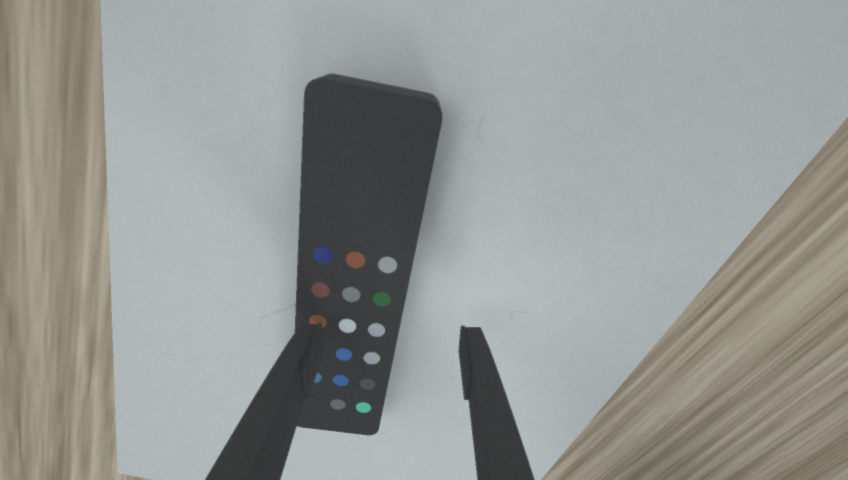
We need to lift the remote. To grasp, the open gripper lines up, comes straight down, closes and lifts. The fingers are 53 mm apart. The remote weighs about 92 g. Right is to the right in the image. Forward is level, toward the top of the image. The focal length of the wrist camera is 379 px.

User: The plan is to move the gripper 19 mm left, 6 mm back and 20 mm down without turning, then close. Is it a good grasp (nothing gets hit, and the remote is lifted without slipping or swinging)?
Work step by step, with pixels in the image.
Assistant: Open fingertips: (291, 314) and (411, 316)
Their height above the table: 5 mm
Way in: clear.
The fingers overlap it by 12 mm from their tips.
Width at the pads: 44 mm
Once gripped, the pads press on it about 10° from head-on.
Weight: about 92 g
Center of mass: (353, 289), 15 mm horizontally from the middle of where it's gripped
The pads can hold that.
Answer: Yes.

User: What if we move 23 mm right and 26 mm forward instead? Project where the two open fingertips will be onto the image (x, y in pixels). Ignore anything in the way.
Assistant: (379, 280) and (527, 283)

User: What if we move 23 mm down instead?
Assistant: (335, 300) and (455, 302)

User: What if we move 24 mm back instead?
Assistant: (330, 379) and (456, 381)

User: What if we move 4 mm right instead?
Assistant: (334, 335) and (470, 337)
